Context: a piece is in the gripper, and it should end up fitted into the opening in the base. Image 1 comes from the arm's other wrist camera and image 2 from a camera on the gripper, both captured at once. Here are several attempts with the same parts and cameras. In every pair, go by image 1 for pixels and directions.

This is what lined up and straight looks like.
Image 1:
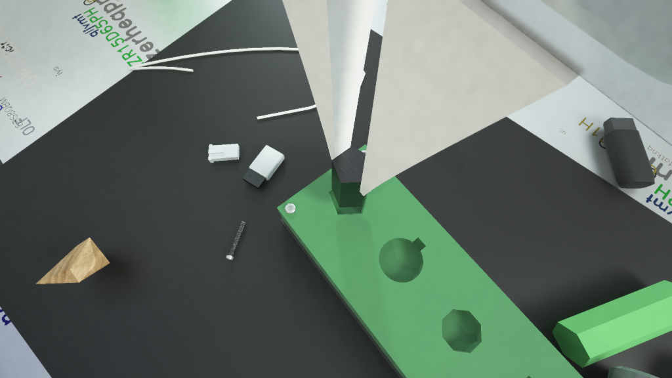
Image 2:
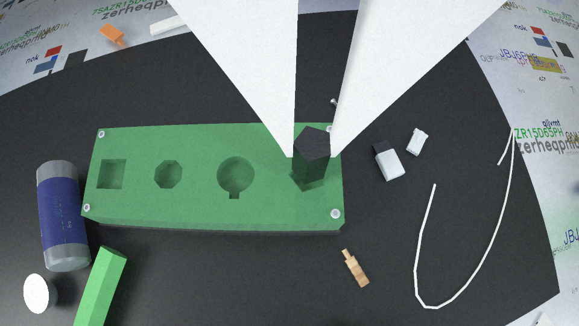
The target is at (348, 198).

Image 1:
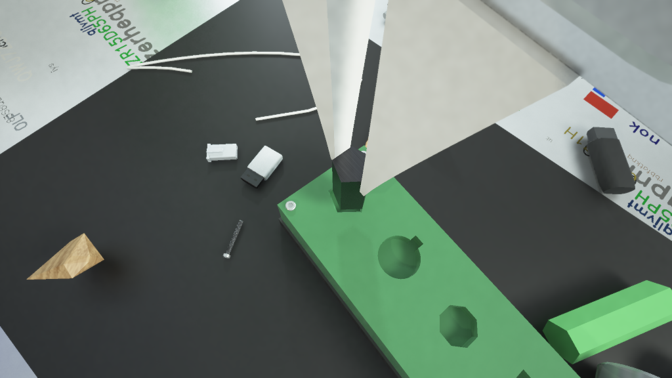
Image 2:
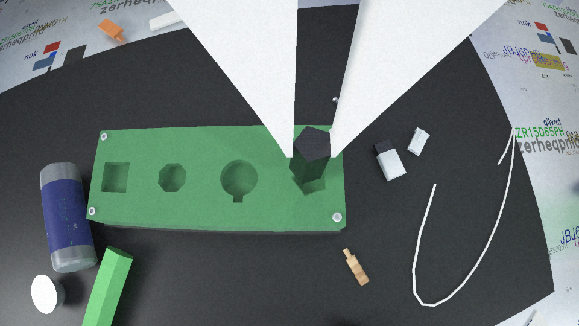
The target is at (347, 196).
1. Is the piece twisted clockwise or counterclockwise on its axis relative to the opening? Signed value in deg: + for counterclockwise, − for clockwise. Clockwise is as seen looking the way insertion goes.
0
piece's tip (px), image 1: (350, 195)
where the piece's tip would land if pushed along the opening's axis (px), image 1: (348, 202)

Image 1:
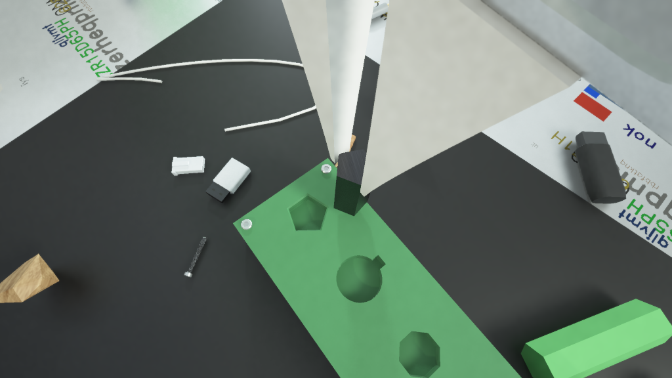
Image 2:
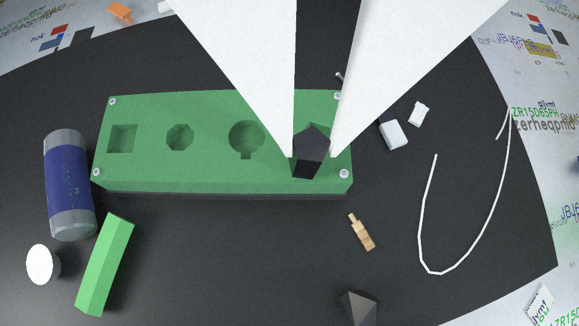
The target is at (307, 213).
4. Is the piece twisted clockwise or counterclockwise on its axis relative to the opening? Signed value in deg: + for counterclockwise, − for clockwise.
-25
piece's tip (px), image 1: (349, 199)
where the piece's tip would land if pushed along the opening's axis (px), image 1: (348, 203)

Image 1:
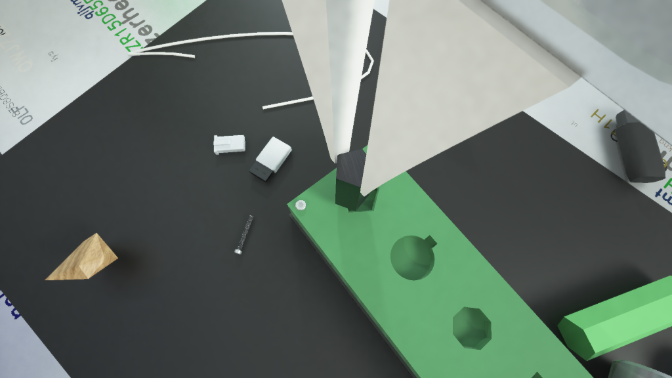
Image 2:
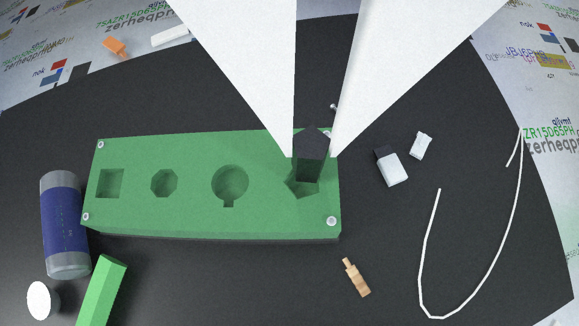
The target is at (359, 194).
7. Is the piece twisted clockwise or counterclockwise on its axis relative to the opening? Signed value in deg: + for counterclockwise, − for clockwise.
-24
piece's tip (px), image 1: (350, 194)
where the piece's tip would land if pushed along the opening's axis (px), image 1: (349, 197)
